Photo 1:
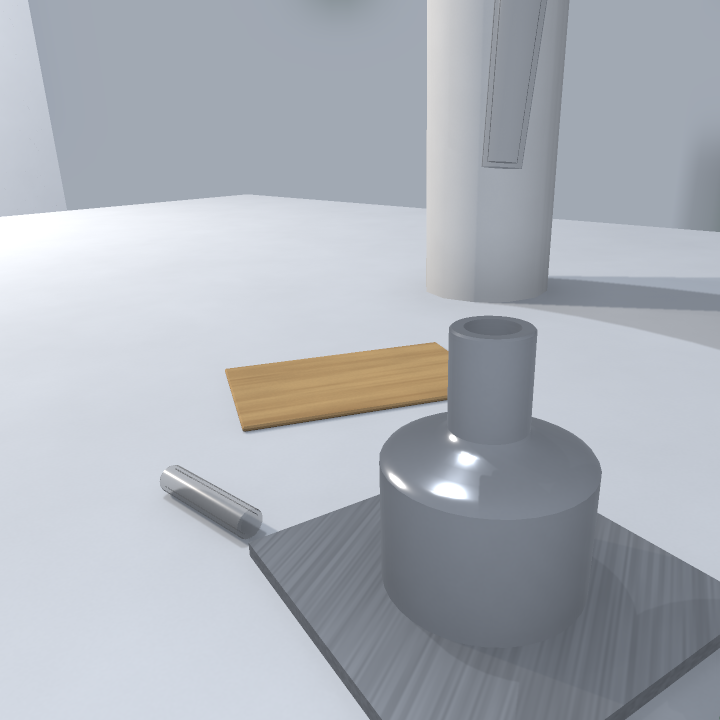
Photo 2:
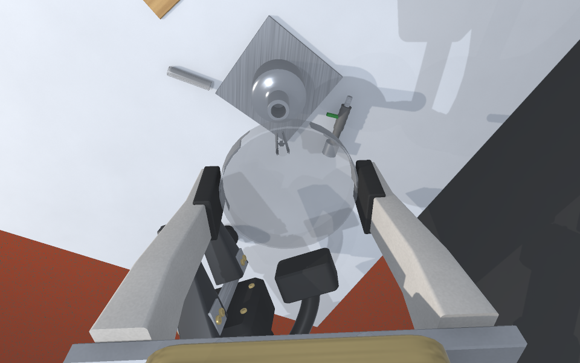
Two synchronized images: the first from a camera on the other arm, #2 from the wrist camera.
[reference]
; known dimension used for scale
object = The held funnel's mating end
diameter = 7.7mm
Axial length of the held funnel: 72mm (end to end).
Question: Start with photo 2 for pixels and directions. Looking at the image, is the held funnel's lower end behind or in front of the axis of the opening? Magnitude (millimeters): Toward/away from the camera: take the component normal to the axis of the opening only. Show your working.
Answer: Photo 2: tip at (280, 134), opening at (278, 110)
Photo 1: tip at (501, 167), opening at (492, 326)
Let g be the gap along the axis, d the offset away from photo 2's camera, and s the offset to the right in photo 2
s ≈ 1.0 mm
In photo 2 it looks 14.4 mm out along the axis: 0.38 g + 0.92 d - 0.01 s = 14.4
In photo 1 it looks 24.4 mm out along the axis: 0.96 g - 0.28 d - 0.04 s = 24.4
Solving: g = 26.8 mm, d = 4.6 mm
Answer: behind, 4.6 mm
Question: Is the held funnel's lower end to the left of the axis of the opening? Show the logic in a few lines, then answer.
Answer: Tip at (280, 134), opening at (278, 110)
Gap along the axis ≈ 26.8 mm
Pushed straight in, it lands at (279, 117)
Its miss has a component of 1.5 px to the right
Scale that way ≈ 1.49 px/mm
Offset = 1.5 / 1.49 = 1.0 mm
Answer: no
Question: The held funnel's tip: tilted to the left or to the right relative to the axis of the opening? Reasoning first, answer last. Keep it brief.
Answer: Tip at (280, 134)
50 mm back along its center line: (285, 170)
If it were straight, that would be at (280, 179)
The difference has a component of 5.7 px to the right
At about 2.02 px/mm, that's 5.7 / 2.02 = 2.8 mm
Its tail end leans asin(2.8 / 50) = 3° that way, so its tip points to the left
Answer: left
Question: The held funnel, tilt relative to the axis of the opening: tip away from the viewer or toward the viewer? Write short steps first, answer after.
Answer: If it were straight, the held funnel would be seen about 26° from end-on
It's seen about 21° from end-on
Its tail end leans 26 - 21 = 5° toward the viewer, so its tip points away from the viewer
Answer: away
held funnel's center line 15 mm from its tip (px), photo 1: (513, 61)
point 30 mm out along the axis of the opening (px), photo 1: (500, 145)
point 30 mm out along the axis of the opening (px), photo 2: (278, 130)
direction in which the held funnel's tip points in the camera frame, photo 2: [-0.08, -0.46, 0.88]
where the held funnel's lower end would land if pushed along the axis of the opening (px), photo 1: (494, 334)
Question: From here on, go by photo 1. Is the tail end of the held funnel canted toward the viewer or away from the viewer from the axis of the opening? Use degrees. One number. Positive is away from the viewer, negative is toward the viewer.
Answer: 5
